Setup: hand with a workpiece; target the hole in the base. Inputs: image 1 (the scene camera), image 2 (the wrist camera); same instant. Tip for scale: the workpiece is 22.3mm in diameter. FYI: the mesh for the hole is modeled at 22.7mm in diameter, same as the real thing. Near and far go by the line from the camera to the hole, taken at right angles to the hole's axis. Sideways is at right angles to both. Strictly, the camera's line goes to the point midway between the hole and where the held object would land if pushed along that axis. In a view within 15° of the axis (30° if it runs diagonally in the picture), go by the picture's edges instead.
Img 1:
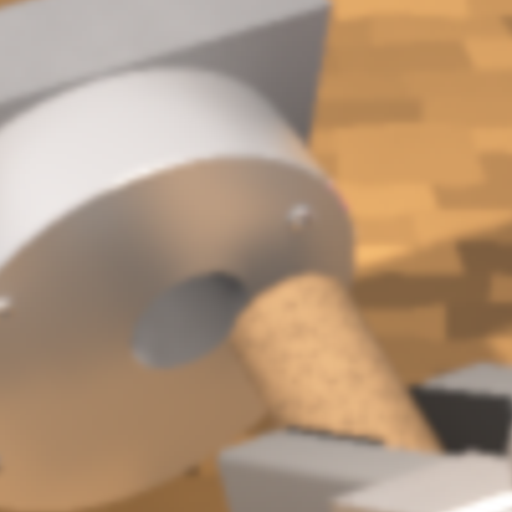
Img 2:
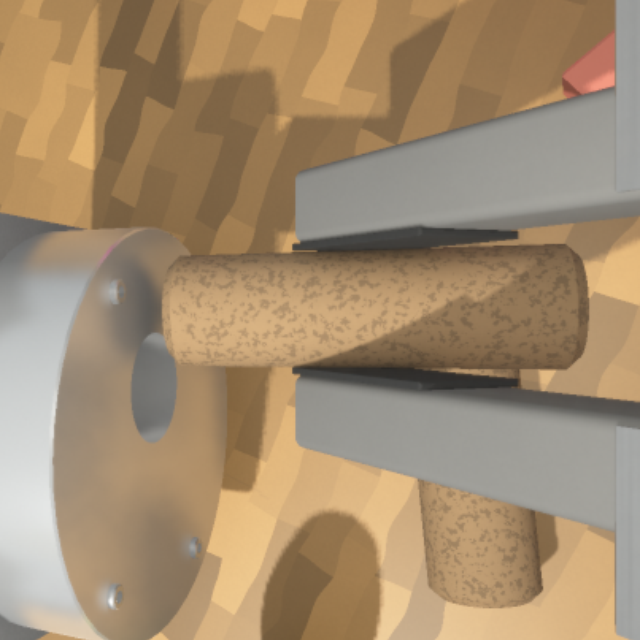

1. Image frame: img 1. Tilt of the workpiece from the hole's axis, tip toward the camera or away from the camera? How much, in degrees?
toward, 10°
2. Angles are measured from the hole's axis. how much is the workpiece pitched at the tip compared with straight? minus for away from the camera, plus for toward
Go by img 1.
+10°
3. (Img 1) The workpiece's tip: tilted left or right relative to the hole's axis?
right
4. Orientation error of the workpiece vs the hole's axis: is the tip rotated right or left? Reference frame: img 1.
right
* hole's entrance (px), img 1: (189, 320)
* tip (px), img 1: (281, 307)
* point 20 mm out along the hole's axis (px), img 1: (243, 398)
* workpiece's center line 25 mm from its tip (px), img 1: (348, 420)
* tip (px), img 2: (172, 310)
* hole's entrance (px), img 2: (155, 387)
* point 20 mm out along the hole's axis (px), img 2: (249, 392)
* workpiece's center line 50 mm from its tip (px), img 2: (439, 308)
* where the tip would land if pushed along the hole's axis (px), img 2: (153, 310)
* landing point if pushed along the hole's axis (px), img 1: (270, 292)
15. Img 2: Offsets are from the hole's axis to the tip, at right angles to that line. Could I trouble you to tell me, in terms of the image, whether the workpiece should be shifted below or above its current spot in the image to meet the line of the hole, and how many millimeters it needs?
Below, 16 mm
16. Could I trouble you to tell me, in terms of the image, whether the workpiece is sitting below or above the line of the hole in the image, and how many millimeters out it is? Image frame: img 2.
Above, 16 mm
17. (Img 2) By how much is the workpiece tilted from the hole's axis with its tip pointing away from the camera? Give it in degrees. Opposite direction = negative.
-11
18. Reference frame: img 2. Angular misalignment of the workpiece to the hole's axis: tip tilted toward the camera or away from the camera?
toward
